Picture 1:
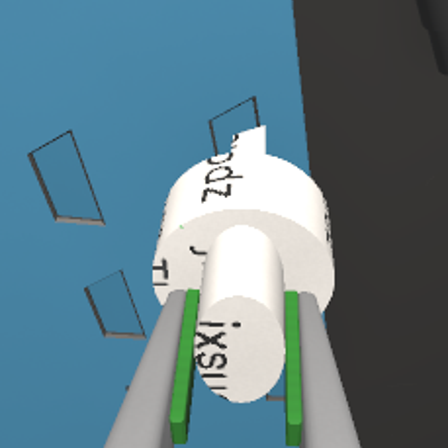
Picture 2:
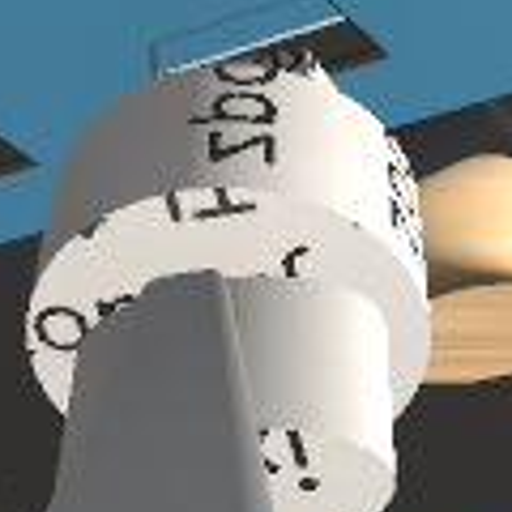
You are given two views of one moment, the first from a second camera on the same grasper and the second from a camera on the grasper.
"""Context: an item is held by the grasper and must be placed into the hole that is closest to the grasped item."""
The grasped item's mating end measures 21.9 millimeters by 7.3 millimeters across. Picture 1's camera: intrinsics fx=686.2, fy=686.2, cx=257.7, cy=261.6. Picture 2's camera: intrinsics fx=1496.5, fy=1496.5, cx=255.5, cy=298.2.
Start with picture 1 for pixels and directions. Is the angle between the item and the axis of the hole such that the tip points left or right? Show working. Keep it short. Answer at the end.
Tip at (249, 164)
50 mm back along its center line: (241, 317)
If it were straight, that would be at (280, 312)
The difference has a component of 39.0 px left
At about 5.54 px/mm, that's 39.0 / 5.54 = 7.0 mm
Its back end leans asin(7.0 / 50) = 8° that way, so its tip points right
=> Right

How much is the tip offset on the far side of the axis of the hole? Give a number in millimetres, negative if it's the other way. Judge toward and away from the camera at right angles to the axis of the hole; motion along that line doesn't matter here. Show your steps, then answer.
Picture 1: tip at (249, 164), hole at (239, 152)
Picture 2: tip at (240, 87), hole at (252, 56)
Let g be the gap along the axis, d the offset away from picture 1's camera, and s the offset to the right in picture 1
s ≈ 1.7 mm
In picture 1 it looks 3.0 mm out along the axis: 0.53 g + 0.85 d - 0.01 s = 3.0
In picture 2 it looks -1.4 mm across the axis (right is positive): -0.94 d + 0.35 s = -1.4
Solving: g = 2.3 mm, d = 2.1 mm
=> 2.1

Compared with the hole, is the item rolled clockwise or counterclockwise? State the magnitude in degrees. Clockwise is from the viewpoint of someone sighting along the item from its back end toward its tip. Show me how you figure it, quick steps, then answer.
Across its tip, its midline runs from (234, 163) to (264, 164)
Matched to the hole, that would run from (234, 165) to (263, 162)
So it's rolled about 8° clockwise
=> 8° clockwise
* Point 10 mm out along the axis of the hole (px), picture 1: (244, 176)
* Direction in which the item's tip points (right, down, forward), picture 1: [0.02, -0.66, 0.75]
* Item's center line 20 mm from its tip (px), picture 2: (235, 201)
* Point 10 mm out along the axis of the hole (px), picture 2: (255, 119)
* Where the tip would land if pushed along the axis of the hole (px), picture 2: (239, 73)
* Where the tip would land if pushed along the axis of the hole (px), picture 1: (248, 158)
